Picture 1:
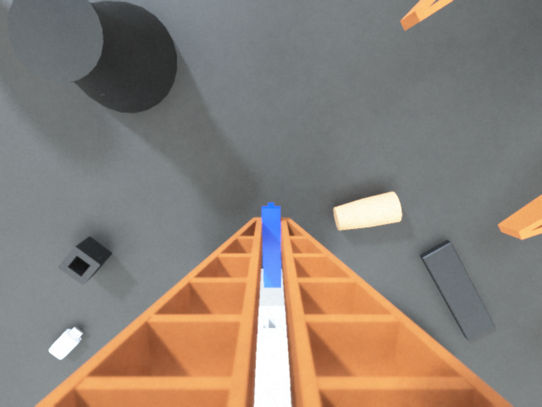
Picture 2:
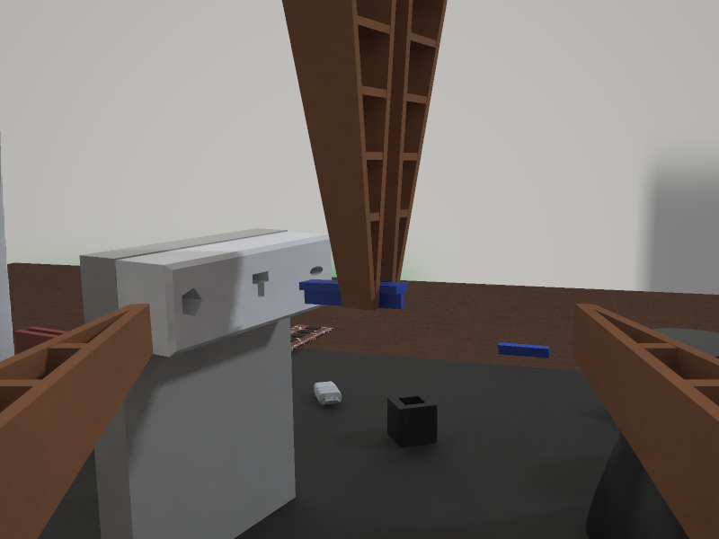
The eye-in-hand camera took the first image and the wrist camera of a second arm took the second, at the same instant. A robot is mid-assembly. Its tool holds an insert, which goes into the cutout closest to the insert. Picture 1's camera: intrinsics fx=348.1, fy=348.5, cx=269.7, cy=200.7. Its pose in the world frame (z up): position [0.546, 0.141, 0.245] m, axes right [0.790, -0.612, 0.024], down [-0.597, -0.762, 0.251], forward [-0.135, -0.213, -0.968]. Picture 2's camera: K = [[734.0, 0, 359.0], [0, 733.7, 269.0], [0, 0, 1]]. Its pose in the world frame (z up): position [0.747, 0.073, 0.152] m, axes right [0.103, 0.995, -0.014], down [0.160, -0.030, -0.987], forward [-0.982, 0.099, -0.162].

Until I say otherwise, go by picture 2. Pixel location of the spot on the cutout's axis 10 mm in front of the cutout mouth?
(283, 287)
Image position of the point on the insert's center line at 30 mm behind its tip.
(384, 295)
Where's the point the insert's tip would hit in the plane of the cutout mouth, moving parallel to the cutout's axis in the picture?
(260, 286)
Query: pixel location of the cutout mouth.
(260, 285)
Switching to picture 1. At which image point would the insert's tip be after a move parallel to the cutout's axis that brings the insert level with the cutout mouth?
(272, 321)
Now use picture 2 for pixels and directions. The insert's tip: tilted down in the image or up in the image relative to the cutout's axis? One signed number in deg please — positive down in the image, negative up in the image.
3
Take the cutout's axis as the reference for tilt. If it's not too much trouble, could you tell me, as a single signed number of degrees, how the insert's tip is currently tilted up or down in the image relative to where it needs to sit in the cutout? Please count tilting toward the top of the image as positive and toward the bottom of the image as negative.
-3°
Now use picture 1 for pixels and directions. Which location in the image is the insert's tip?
(272, 283)
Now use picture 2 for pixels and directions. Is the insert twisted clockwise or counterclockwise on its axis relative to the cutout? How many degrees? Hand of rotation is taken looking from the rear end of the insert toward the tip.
Clockwise, 1°
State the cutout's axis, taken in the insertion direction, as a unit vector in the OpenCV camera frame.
[-0.85, -0.07, 0.52]
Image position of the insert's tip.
(306, 292)
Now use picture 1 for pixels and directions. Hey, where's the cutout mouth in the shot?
(272, 322)
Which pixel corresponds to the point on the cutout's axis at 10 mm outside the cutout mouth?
(272, 303)
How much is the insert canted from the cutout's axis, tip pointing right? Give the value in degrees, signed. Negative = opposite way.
1
